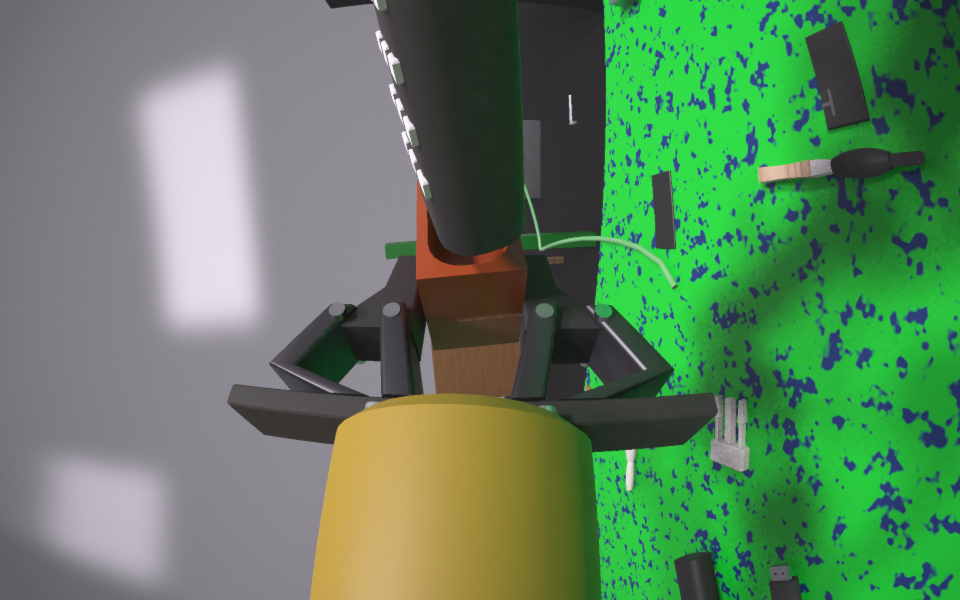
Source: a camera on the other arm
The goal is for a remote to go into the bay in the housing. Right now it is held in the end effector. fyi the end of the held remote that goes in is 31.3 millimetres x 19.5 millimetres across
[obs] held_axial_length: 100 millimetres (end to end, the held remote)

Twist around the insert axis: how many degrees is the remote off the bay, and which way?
13°, counterclockwise
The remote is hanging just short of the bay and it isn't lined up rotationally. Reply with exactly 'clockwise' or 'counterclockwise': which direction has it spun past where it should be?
counterclockwise
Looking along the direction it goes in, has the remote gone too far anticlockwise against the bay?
Yes
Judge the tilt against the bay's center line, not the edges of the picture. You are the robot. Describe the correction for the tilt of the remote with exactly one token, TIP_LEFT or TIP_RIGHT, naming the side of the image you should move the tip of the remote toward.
TIP_LEFT
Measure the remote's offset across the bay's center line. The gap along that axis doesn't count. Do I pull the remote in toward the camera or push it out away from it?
Push it out away from the camera, 6.3 mm.
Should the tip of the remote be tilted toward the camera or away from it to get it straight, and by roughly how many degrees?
Toward the camera, 2°
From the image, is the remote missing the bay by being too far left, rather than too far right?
No
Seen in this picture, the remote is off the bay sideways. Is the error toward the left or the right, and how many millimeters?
Toward the right, 1.4 mm
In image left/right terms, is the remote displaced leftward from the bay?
No
